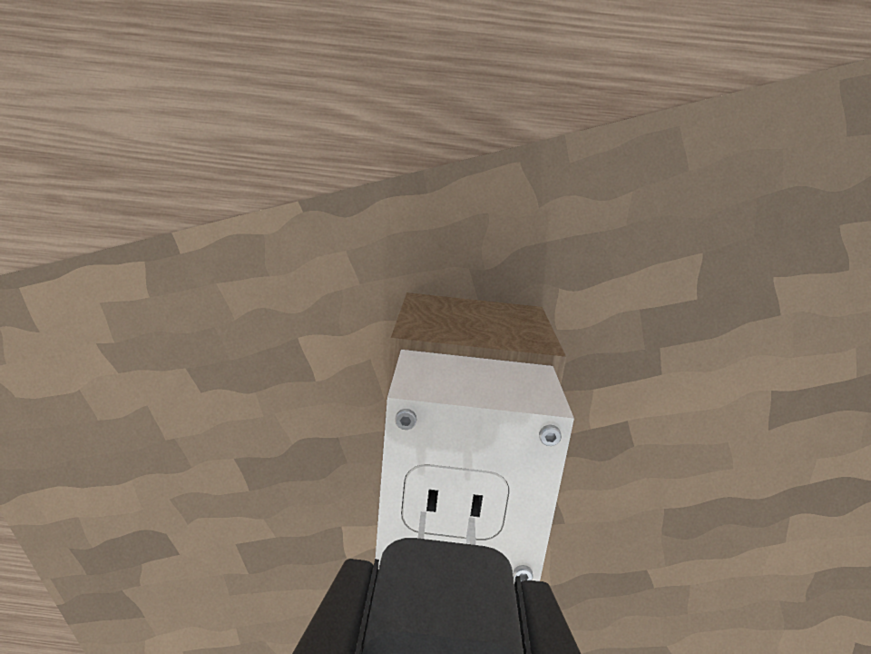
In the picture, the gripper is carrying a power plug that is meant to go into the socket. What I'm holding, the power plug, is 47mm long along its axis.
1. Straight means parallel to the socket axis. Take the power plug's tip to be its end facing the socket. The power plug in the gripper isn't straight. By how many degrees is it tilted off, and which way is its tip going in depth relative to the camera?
3°, tip away from the camera
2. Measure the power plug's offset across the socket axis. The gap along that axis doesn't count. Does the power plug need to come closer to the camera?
No.
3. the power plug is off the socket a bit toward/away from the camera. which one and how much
toward, 2.4 mm
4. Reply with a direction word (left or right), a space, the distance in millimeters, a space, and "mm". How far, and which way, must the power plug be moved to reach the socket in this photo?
right 2.0 mm
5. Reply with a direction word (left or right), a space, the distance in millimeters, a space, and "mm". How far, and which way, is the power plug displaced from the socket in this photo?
left 2.0 mm
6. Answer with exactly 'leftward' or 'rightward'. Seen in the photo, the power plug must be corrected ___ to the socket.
rightward
